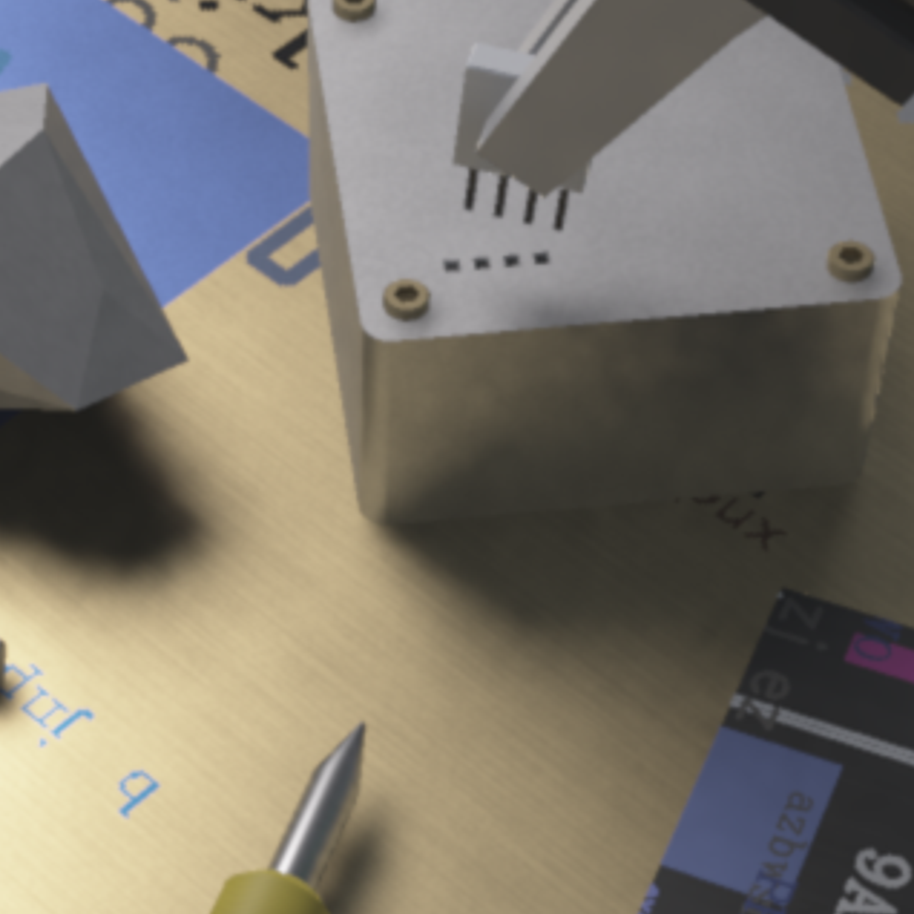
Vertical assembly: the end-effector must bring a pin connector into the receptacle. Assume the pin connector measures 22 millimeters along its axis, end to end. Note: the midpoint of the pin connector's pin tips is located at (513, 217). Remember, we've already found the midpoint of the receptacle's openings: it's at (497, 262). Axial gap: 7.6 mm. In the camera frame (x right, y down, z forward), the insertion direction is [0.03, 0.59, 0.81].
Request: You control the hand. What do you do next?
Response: Tilt the pin connector's tail end 3.9° to the left and 3.2° nearer to the camera, pivoting on its lower end. Roll it 21.5° anticlockwise, as seen from its tail end. Shift the pin connector 0.0015 m to the left. Then guide it straight in.
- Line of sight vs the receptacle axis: 44.7°
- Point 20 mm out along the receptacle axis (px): (505, 134)
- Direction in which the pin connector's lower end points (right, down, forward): [-0.04, 0.63, 0.78]
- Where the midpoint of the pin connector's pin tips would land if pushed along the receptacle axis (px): (510, 264)
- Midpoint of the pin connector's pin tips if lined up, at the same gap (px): (500, 215)
